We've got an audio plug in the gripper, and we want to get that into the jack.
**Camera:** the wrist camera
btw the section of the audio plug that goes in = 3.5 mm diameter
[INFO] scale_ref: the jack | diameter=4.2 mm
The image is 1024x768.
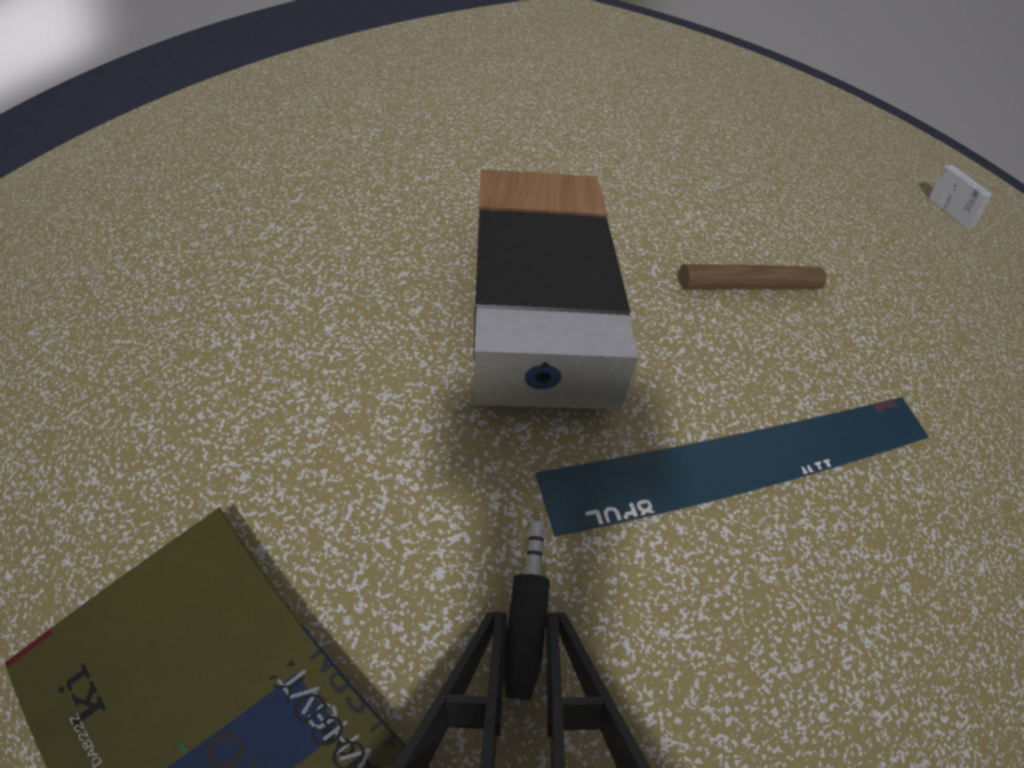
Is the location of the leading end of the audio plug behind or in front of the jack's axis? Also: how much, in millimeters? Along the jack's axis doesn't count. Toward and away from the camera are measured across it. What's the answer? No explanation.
6 mm behind
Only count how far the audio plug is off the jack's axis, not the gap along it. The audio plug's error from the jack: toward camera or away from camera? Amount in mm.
Away from camera, 6 mm.
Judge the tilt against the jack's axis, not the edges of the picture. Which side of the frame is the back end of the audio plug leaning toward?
Left
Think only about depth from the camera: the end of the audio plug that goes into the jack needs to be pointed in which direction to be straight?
Away from the camera
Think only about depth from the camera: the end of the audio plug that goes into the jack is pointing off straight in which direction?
Toward the camera
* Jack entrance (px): (543, 377)
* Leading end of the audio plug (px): (538, 521)
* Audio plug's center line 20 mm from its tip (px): (529, 605)
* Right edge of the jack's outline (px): (550, 376)
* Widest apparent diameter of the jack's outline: 16 px
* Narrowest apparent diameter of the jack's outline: 10 px
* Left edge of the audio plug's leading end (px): (532, 521)
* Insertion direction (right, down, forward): [-0.01, -0.76, 0.65]
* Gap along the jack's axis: 39 mm
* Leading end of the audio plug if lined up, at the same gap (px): (551, 508)
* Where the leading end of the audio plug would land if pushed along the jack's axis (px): (532, 392)
